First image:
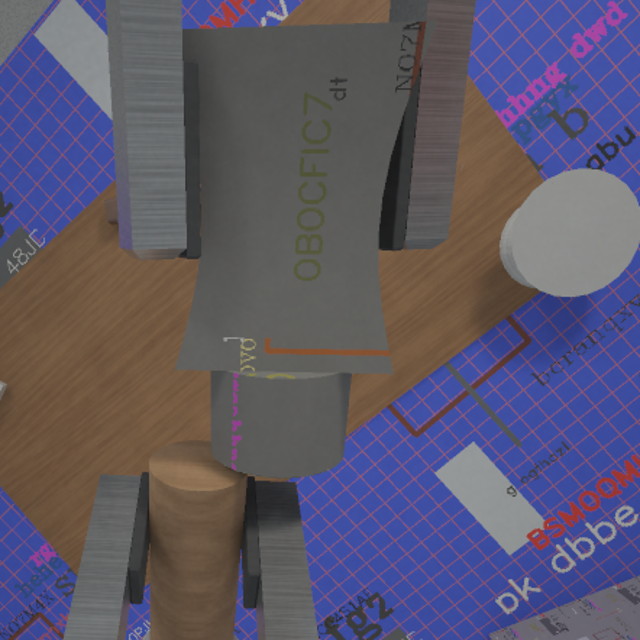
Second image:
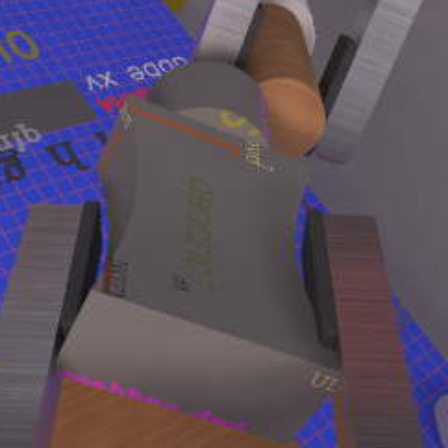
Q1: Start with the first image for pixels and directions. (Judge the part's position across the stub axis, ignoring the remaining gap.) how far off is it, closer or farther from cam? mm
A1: farther, 4.8 mm

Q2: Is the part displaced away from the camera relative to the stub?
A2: Yes

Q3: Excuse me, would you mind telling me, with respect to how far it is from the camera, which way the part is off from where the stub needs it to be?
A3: Too far from the camera

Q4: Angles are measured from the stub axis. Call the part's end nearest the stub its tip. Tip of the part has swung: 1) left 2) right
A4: 2

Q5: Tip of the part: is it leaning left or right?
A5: Right.

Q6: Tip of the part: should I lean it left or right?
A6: Left.

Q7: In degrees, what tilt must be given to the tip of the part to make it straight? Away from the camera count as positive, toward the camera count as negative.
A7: +6°

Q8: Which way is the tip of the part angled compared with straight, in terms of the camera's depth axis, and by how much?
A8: Toward the camera, 6°

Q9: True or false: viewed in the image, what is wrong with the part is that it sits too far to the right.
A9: True

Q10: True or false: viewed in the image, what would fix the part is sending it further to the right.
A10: False

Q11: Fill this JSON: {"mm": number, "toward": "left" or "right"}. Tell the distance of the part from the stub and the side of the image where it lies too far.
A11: {"mm": 15.1, "toward": "right"}
